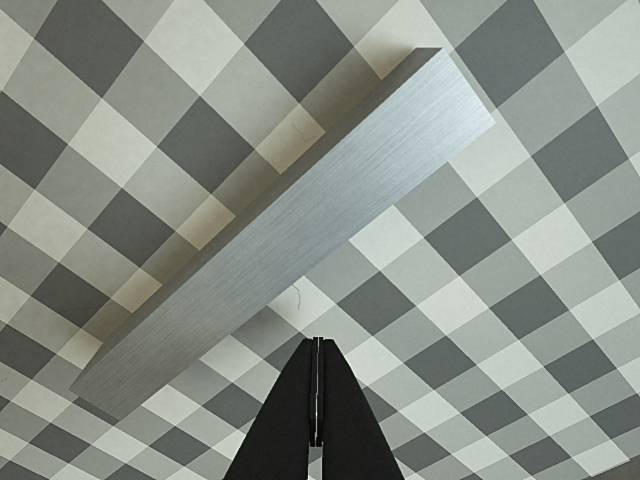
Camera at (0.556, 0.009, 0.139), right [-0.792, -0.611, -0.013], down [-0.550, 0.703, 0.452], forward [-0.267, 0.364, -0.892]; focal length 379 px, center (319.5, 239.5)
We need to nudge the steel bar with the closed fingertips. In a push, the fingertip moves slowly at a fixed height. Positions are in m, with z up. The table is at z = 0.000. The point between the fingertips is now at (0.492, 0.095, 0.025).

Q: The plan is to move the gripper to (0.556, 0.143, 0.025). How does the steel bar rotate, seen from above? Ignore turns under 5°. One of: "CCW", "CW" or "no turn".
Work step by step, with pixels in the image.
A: The push goes from (318, 349) to (117, 345).
In the image, it goes mostly left.
The center of mass is at (249, 258). Projected to the push's height, it's at (245, 270).
The push's line passes below the center of mass.
Pushing left, below the center of mass, turns it clockwise.
Answer: CW

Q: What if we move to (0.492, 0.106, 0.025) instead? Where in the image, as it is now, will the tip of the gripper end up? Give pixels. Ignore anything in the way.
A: (301, 366)

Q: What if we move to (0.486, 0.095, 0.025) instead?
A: (330, 357)

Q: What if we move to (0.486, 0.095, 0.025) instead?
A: (330, 357)
